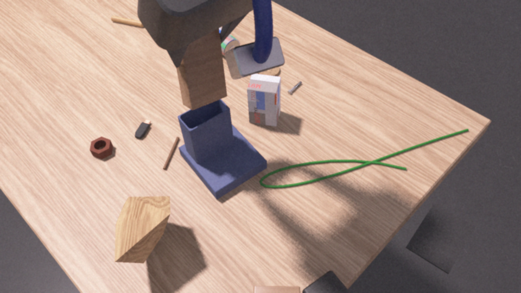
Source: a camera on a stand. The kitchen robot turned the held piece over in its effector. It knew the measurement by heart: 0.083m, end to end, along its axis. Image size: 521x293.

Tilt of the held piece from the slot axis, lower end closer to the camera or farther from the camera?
closer

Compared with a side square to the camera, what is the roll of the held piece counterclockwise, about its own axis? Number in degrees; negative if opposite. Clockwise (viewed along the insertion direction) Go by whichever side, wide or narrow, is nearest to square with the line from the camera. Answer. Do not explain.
29

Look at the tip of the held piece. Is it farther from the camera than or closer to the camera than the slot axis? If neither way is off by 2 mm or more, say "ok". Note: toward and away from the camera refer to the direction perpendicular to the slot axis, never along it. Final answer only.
closer

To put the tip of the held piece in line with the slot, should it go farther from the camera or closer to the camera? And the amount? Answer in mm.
farther, 6 mm

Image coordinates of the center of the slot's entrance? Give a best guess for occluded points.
x=203, y=112

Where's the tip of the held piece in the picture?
x=205, y=100

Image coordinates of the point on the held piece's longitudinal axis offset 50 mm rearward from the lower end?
x=199, y=58

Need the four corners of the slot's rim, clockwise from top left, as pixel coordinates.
x=178, y=116, x=216, y=96, x=228, y=108, x=190, y=130

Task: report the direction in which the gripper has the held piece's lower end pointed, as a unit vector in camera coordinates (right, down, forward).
[0.07, 0.84, 0.53]

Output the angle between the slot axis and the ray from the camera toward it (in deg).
43°

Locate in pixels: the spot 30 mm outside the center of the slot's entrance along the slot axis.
x=200, y=94

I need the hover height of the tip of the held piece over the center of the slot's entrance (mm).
26 mm

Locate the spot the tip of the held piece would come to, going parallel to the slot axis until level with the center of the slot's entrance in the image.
x=208, y=115

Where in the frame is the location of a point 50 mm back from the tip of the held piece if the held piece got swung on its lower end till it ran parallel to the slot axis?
x=199, y=67
